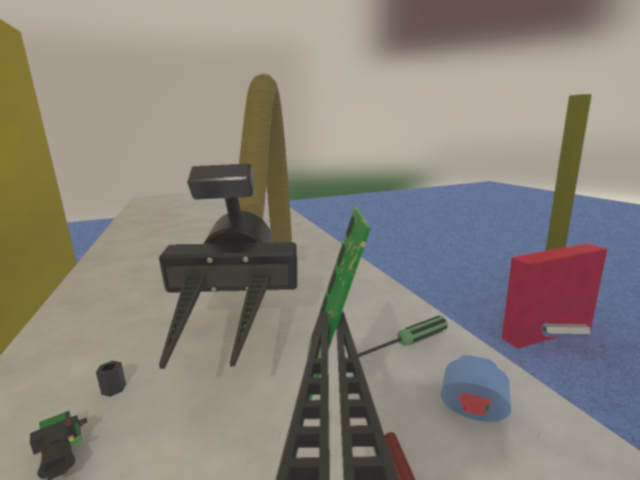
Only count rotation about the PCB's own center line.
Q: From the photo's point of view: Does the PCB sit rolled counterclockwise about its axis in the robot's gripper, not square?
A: No
